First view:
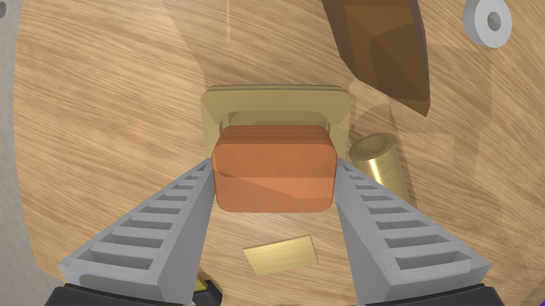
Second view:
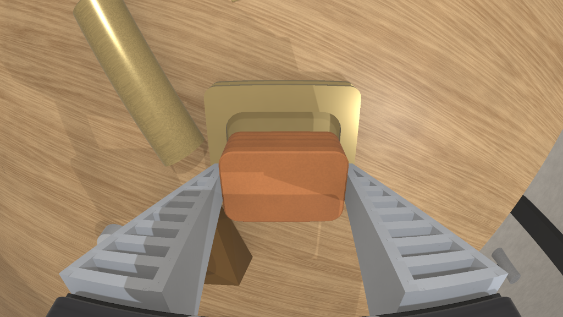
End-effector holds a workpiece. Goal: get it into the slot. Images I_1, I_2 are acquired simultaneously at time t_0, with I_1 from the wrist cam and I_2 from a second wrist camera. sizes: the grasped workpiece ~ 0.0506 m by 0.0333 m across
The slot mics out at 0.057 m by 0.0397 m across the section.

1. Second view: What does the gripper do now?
It's lined up and straight, so slide it straight in.
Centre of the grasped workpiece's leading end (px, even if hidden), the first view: (274, 157)
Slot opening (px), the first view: (274, 147)
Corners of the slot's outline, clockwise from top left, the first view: (217, 111), (331, 111), (325, 179), (223, 179)
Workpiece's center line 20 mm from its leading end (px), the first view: (274, 179)
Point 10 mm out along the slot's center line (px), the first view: (274, 155)
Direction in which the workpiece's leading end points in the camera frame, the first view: [0.01, -0.46, 0.89]
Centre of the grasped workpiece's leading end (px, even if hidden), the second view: (283, 164)
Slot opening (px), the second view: (283, 149)
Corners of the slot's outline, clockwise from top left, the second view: (224, 112), (342, 112), (336, 183), (230, 183)
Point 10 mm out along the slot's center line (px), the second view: (283, 158)
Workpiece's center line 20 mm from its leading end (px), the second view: (283, 187)
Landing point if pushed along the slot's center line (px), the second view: (283, 151)
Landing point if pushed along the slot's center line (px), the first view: (274, 145)
